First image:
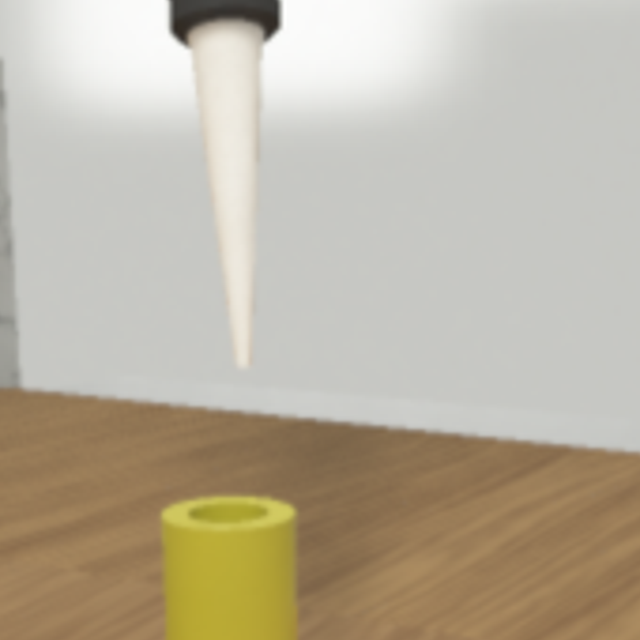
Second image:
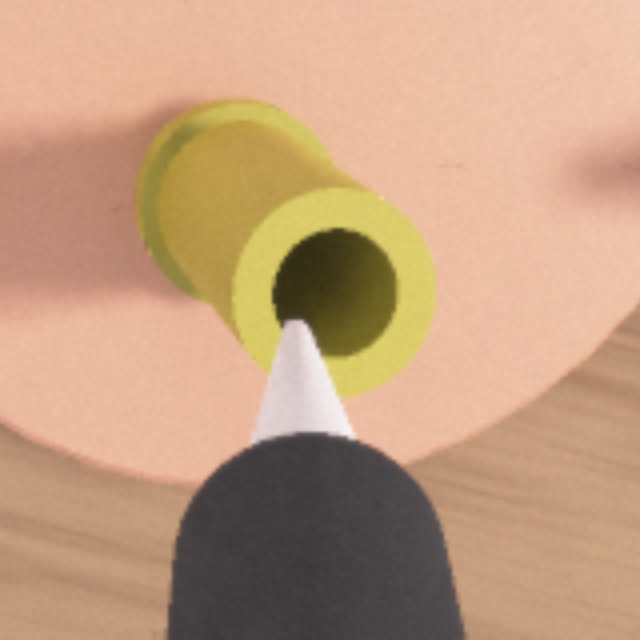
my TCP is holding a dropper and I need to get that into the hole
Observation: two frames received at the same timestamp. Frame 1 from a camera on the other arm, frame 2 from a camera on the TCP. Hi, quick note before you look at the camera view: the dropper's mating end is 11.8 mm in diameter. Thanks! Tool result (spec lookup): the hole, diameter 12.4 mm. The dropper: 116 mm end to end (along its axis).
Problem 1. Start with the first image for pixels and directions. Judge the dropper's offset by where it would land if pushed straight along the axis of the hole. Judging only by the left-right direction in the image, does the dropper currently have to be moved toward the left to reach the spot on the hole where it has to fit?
Yes
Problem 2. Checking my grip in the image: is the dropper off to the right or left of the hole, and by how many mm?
Right, 3 mm
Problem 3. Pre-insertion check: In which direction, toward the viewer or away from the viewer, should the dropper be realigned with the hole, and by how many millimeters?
Toward the viewer, 8 mm
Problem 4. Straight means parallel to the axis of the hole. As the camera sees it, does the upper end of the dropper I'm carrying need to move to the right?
Yes
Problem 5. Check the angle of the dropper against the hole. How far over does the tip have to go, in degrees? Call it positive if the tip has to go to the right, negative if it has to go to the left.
-2°
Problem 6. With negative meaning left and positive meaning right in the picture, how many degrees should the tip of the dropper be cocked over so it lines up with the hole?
-2°
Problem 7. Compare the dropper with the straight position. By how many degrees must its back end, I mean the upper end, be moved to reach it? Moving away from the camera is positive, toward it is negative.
-11°
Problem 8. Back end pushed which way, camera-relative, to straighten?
Toward the camera.
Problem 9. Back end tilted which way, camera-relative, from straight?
Away from the camera.
